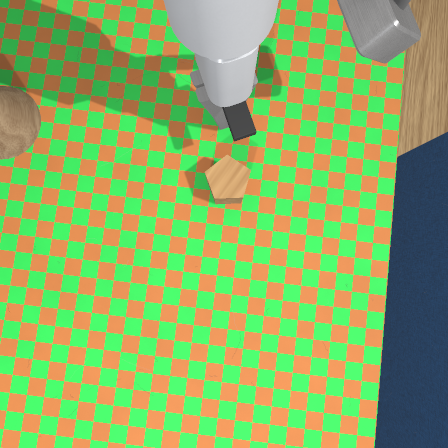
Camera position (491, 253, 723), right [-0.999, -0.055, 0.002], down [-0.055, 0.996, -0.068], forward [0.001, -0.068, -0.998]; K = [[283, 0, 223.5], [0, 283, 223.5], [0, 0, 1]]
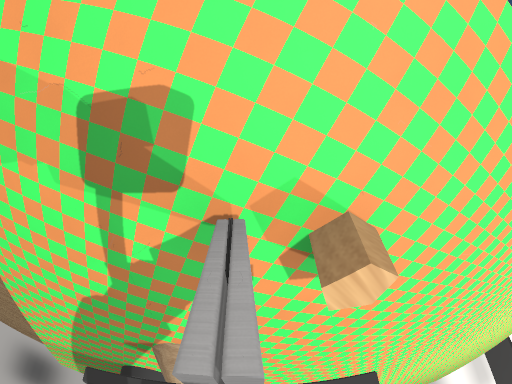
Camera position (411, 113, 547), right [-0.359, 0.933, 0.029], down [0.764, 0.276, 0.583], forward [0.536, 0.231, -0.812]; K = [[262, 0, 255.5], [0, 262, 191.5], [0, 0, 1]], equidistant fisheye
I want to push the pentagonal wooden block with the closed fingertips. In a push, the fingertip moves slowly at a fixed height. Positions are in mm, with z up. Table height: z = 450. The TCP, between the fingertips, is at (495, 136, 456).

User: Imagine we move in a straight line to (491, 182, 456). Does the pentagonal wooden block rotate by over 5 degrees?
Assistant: No

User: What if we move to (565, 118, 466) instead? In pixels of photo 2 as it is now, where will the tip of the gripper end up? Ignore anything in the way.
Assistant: (172, 304)
